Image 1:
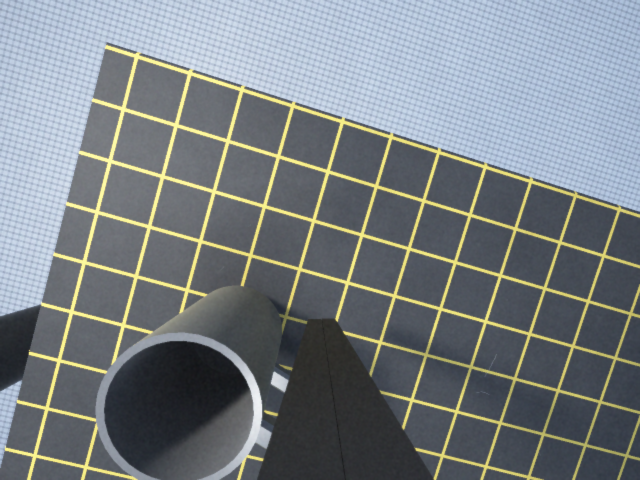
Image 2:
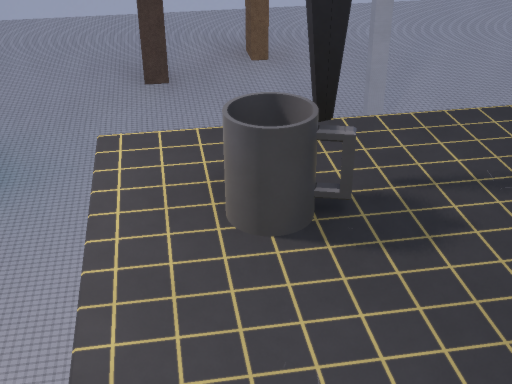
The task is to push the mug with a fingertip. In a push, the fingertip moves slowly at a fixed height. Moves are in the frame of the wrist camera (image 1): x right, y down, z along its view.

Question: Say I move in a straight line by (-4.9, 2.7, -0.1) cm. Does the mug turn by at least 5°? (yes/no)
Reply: no

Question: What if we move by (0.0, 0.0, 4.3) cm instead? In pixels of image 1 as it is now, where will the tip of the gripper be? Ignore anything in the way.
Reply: (321, 303)

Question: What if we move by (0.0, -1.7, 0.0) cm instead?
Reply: (321, 292)

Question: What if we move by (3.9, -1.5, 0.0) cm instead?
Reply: (392, 296)

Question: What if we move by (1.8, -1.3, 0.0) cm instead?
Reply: (354, 299)
